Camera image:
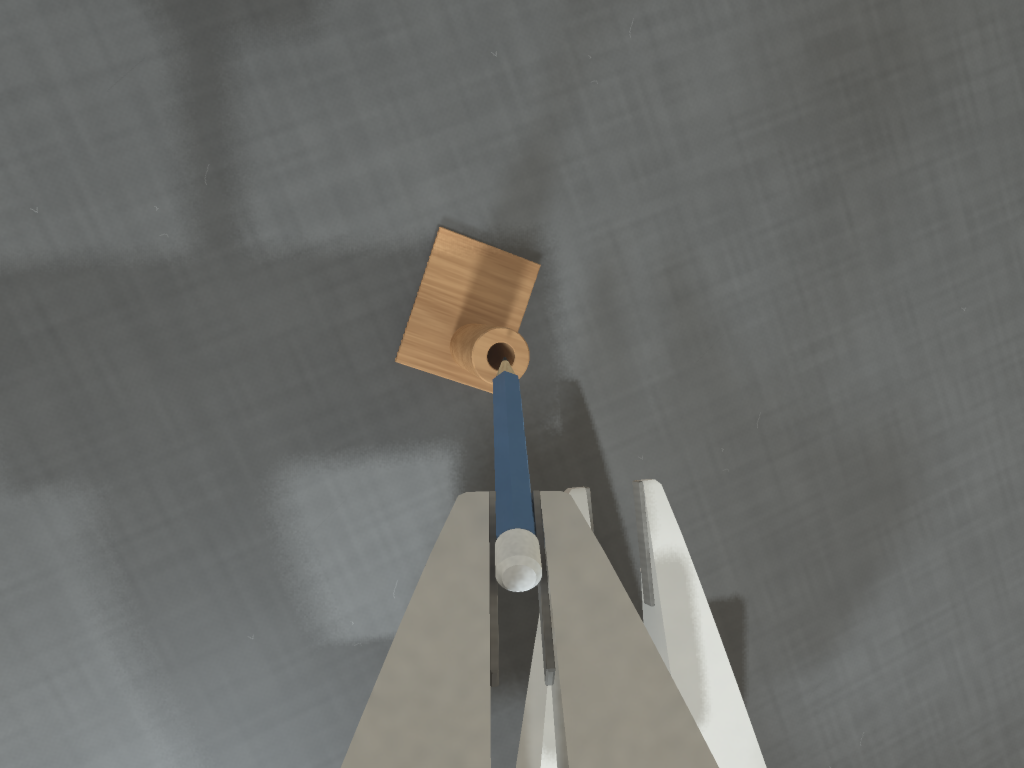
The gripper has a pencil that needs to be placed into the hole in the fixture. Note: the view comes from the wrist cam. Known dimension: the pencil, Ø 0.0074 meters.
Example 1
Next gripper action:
Tilt the pencil's tail end 10° right and 19° up in the image, pivoting on its leading end. Then push it straight in.

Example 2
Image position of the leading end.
[504, 358]

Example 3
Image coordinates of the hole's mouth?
[501, 356]

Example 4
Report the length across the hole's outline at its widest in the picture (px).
28

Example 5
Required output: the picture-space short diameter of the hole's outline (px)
28

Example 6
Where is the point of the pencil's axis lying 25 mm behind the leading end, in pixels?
[507, 399]

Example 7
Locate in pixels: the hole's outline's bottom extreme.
[501, 370]

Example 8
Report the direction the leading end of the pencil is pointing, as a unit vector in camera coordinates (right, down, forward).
[-0.04, -0.43, 0.90]

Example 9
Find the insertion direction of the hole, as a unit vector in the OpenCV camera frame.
[-0.21, -0.11, 0.97]

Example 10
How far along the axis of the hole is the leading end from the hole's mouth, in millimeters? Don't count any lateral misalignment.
Can't tell exactly from nearly end-on: about 0 to 15 mm. A look from the side would settle it.
